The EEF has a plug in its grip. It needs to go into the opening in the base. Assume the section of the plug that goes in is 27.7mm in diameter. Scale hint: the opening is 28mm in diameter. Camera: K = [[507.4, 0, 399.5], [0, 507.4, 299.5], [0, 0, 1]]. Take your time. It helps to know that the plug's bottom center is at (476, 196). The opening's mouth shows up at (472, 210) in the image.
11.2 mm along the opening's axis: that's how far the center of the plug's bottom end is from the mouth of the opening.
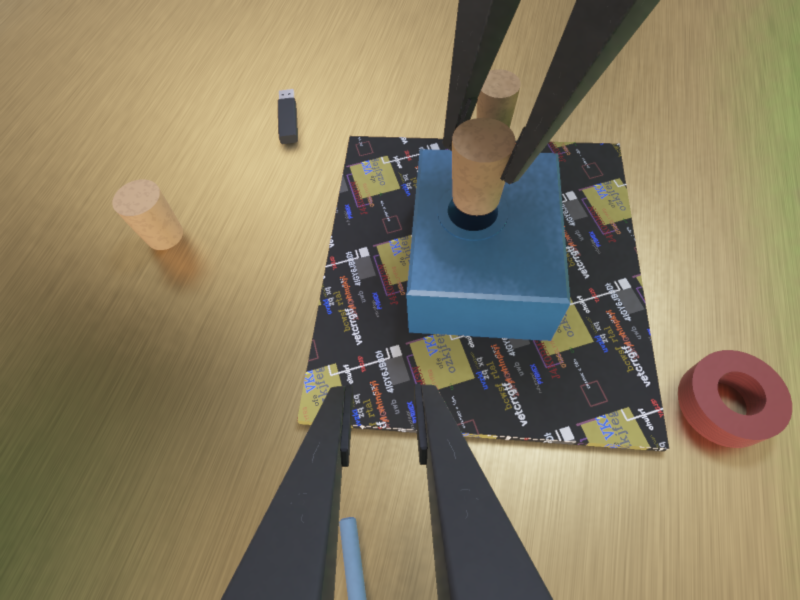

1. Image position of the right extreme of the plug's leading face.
(499, 199)
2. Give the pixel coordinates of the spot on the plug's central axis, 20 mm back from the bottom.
(479, 170)
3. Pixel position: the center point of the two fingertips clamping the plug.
(478, 164)
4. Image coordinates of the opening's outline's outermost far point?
(475, 191)
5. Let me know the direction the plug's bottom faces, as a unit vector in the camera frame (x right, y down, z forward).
[0.04, 0.49, 0.87]
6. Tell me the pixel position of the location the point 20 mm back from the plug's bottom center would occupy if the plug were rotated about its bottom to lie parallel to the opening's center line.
(479, 170)
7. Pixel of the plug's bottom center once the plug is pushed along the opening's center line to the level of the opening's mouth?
(474, 210)
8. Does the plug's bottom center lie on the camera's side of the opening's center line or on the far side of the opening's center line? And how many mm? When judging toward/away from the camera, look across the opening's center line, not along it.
1 mm to the far side
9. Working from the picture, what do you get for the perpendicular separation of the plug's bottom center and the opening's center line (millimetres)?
1
